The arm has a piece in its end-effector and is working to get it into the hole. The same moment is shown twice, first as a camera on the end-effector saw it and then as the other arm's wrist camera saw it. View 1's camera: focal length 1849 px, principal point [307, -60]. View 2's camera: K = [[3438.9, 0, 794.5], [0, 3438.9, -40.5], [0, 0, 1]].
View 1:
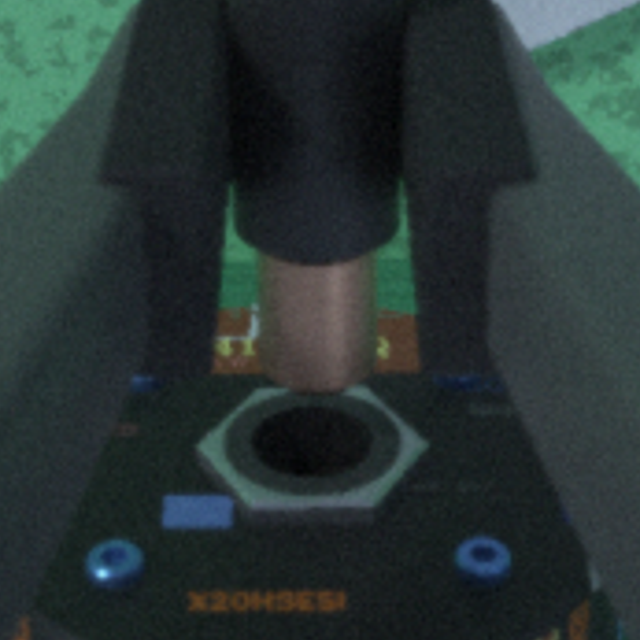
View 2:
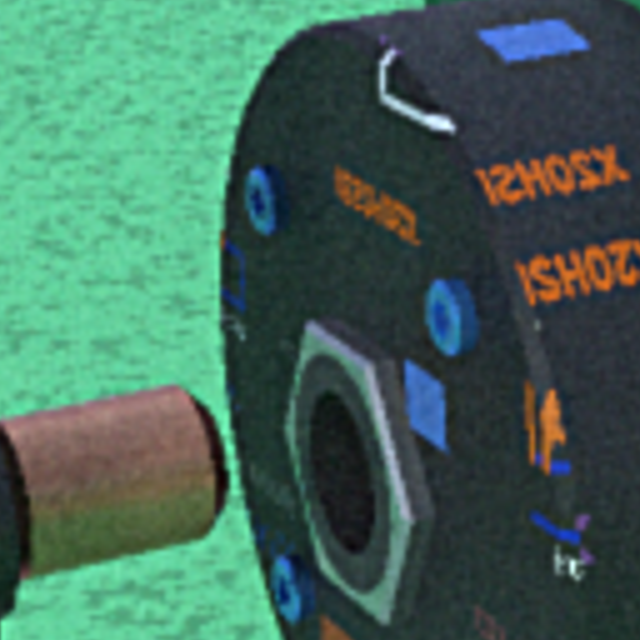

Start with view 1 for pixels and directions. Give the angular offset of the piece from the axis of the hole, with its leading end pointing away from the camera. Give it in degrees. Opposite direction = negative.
0.0
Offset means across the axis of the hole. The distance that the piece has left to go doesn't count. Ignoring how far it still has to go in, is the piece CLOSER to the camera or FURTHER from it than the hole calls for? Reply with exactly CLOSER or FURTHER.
CLOSER
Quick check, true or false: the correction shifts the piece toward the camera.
False
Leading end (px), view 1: [318, 373]
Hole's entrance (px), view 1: [312, 441]
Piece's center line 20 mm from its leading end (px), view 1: [316, 151]
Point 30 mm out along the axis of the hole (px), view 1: [309, 117]
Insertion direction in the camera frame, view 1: [0.01, 0.94, 0.33]
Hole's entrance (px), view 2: [342, 473]
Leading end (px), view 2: [208, 457]
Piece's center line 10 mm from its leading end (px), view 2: [49, 491]
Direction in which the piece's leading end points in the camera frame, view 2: [0.87, -0.13, 0.48]
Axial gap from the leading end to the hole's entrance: 8.3 mm
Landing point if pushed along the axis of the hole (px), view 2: [336, 429]
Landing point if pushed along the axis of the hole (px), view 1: [318, 460]
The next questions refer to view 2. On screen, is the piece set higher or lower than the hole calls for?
higher
